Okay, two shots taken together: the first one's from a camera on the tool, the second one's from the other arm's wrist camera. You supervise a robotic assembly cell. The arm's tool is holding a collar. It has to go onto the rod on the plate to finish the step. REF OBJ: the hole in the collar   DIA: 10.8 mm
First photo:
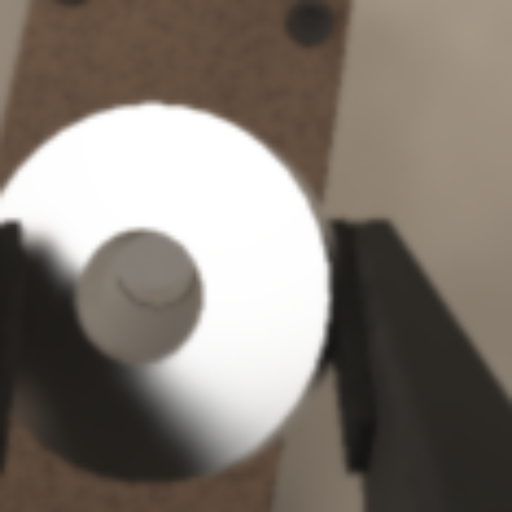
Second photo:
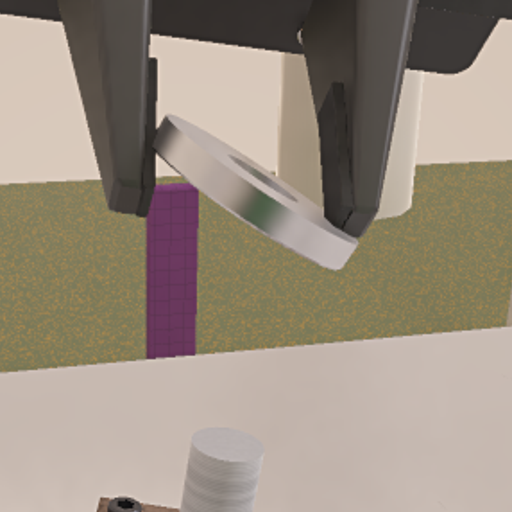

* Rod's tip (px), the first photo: (151,240)
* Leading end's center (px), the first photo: (163,296)
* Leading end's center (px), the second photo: (245,205)
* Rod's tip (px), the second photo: (228,444)
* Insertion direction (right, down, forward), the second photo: [-0.14, 0.91, 0.40]
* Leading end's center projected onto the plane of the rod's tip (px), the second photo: (209,419)
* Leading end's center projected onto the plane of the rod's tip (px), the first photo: (165,310)

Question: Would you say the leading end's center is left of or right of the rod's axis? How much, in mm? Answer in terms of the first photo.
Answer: Right, 1 mm

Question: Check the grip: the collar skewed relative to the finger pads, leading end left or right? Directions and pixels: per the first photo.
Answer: Right

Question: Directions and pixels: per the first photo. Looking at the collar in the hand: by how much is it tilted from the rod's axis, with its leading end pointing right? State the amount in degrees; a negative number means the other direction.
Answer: 25

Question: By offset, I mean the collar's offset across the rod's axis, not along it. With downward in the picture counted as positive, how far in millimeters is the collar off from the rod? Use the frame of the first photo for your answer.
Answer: +7 mm

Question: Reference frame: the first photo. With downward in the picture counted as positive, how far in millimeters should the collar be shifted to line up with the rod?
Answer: -7 mm
